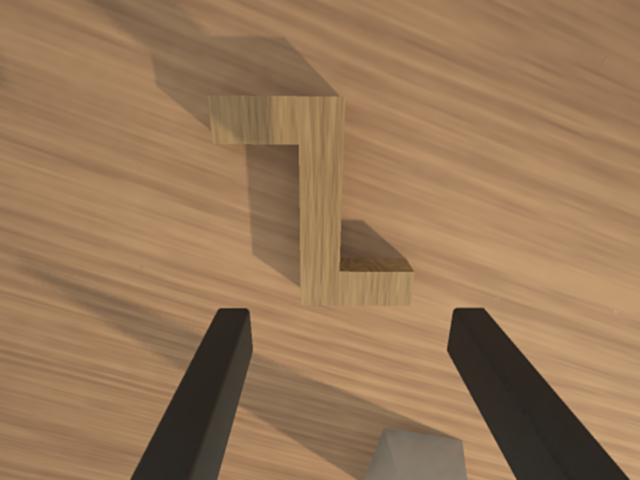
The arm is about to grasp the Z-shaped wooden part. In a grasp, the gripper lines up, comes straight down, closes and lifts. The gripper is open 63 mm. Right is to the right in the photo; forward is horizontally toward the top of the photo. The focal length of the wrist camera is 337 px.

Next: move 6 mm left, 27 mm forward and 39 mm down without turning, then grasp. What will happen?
The fingers miss it, and close on air.
